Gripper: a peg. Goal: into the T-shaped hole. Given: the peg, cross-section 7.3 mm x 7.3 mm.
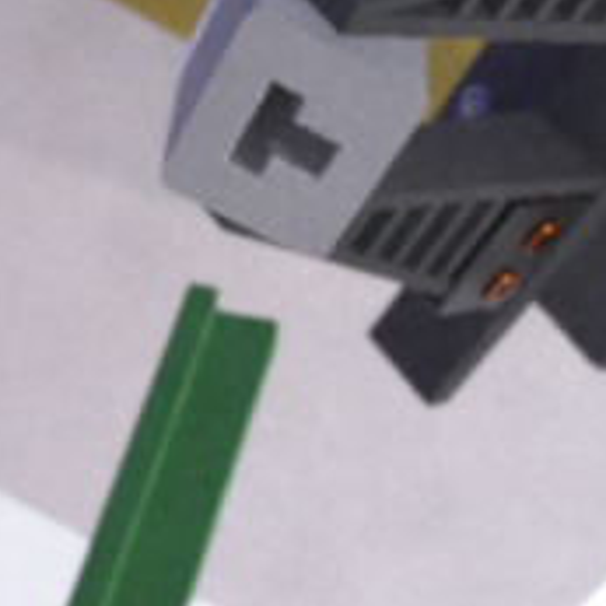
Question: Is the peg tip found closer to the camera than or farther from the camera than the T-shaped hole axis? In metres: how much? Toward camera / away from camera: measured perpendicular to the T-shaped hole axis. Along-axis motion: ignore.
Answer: farther, 0.0008 m
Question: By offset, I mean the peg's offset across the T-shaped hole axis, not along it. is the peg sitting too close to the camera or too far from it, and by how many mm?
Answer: too far from the camera, 0.8 mm
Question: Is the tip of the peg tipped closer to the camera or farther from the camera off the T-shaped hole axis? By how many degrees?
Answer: closer, 10°
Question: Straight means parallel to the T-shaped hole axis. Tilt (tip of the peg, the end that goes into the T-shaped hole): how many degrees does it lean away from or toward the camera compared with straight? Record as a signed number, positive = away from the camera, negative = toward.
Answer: -10°
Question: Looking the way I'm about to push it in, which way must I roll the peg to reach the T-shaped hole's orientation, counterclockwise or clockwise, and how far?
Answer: Clockwise, 25°.
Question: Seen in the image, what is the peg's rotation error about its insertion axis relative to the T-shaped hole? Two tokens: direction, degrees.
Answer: anticlockwise 25
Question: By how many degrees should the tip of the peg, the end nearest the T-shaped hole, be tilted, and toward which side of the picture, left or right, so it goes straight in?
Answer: 10° to the left
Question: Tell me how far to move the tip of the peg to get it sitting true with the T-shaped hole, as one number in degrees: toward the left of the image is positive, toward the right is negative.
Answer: 10°
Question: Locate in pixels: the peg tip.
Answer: (233, 325)
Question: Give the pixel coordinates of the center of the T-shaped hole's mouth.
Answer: (288, 143)
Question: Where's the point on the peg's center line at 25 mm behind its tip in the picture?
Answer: (144, 574)
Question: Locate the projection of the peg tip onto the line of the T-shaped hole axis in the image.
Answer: (272, 319)
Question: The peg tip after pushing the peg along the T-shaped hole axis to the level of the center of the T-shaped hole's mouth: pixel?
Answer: (254, 149)
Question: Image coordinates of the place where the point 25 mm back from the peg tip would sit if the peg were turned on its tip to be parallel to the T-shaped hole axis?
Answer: (206, 541)
